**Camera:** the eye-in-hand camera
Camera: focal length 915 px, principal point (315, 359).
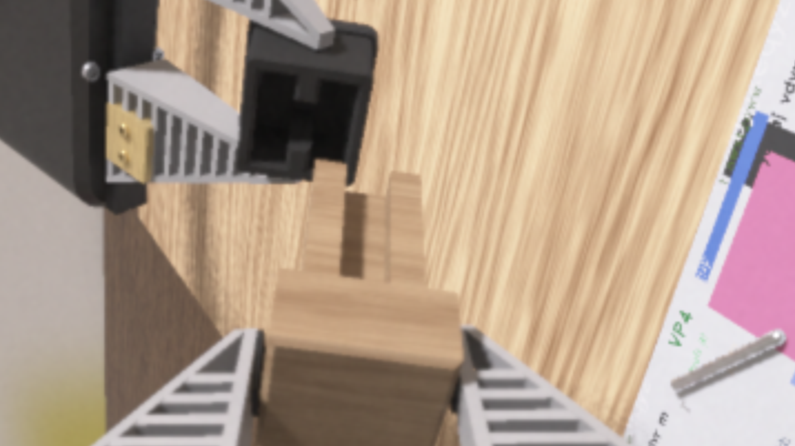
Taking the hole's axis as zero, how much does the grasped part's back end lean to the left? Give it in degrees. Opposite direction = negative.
1

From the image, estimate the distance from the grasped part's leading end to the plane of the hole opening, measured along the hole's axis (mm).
43.1 mm

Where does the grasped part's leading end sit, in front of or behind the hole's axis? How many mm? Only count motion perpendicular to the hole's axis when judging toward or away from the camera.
In front, 4.3 mm

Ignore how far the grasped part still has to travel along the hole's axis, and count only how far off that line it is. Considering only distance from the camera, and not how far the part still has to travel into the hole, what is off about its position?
It is too close to the camera

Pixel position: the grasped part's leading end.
(360, 211)

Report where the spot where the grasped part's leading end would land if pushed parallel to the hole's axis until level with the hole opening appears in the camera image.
(359, 110)

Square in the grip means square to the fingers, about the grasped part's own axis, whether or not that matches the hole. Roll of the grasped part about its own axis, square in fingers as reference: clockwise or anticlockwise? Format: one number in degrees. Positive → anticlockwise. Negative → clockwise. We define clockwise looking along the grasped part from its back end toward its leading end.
-10

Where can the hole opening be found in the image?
(302, 125)

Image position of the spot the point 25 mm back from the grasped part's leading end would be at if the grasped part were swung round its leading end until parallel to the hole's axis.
(360, 290)

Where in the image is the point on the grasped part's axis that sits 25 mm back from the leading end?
(356, 296)

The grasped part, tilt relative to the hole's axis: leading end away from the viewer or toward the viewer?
Toward
